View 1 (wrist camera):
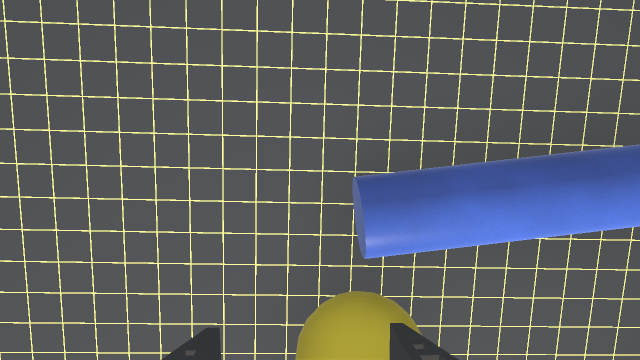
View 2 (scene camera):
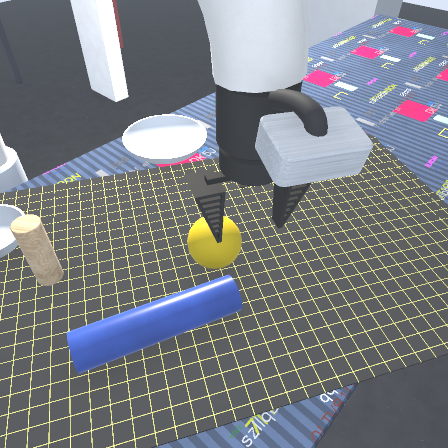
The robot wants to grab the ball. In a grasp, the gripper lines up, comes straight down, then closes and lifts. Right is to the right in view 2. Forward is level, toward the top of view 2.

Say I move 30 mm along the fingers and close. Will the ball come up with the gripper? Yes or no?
No
